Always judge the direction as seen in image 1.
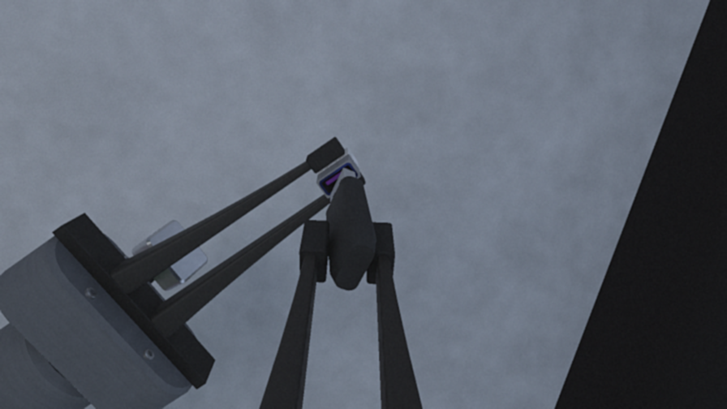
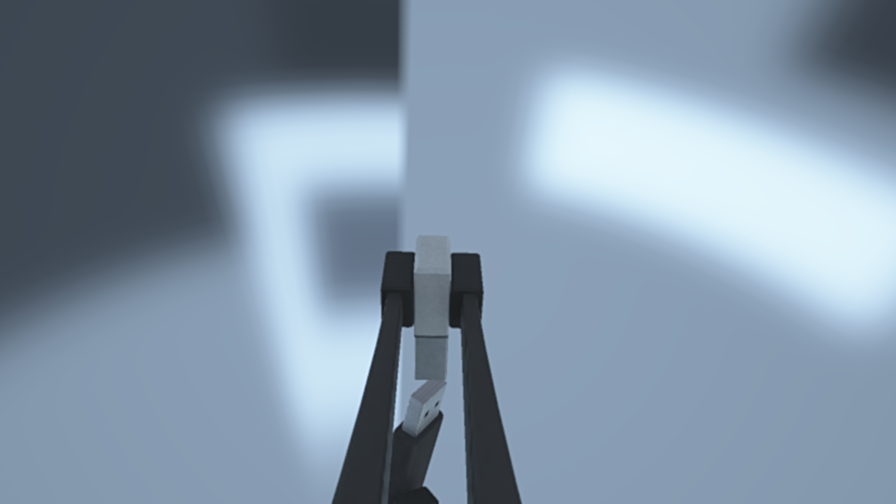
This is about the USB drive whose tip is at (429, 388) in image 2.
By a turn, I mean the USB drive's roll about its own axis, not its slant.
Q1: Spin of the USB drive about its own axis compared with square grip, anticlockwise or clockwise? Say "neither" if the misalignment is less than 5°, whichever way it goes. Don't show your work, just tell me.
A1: clockwise

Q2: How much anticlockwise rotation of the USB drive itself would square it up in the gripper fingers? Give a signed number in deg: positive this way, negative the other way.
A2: +23
